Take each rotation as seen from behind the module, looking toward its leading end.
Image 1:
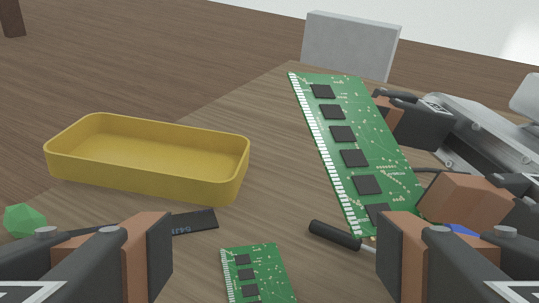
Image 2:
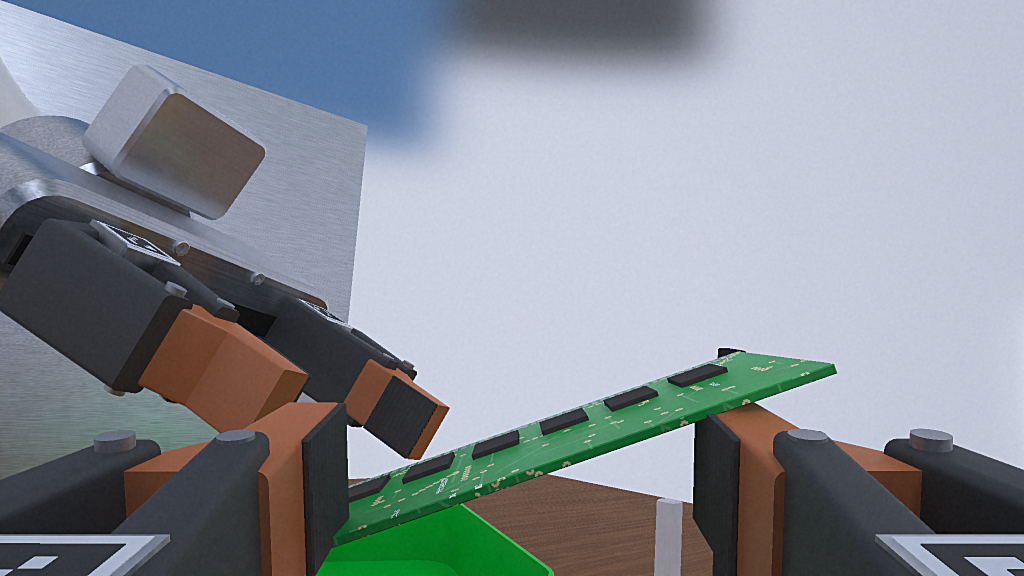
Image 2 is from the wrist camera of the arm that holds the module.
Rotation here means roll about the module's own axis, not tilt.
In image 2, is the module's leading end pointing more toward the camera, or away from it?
away
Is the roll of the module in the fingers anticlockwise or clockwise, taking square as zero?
anticlockwise
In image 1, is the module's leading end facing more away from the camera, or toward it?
toward
